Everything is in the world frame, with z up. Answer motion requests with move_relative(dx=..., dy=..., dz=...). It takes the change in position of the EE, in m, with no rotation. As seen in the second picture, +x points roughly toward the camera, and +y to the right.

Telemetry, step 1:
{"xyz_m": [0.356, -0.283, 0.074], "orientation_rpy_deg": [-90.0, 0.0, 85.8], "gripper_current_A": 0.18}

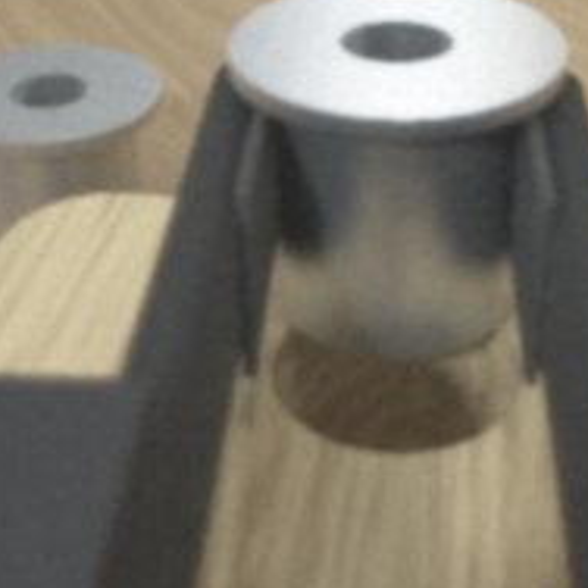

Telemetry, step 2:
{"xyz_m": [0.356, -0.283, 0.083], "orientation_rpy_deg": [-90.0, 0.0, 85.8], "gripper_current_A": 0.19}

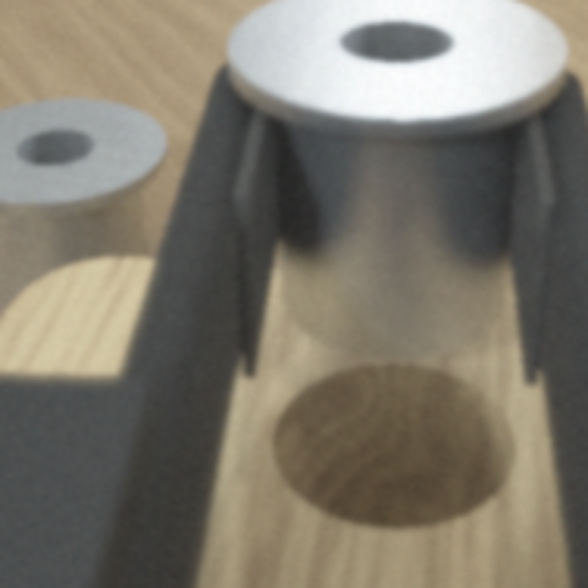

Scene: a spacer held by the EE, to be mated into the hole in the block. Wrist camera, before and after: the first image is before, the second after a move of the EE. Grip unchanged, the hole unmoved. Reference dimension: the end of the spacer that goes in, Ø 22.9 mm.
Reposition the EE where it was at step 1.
move_relative(dx=0.000, dy=0.000, dz=-0.009)
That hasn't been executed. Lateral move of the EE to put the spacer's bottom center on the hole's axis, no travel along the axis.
move_relative(dx=0.010, dy=0.000, dz=0.000)
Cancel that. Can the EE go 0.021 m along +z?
move_relative(dx=0.000, dy=0.000, dz=0.021)
